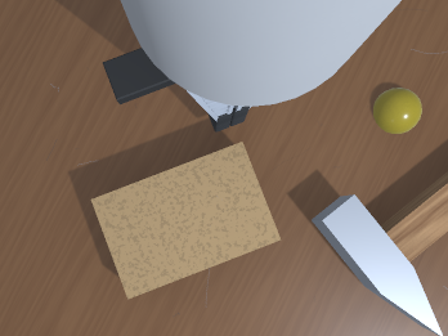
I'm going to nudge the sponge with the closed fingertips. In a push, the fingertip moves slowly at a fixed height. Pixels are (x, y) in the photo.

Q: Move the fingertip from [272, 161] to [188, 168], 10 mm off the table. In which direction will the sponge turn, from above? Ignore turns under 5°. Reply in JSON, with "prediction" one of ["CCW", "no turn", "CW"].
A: {"prediction": "CCW"}
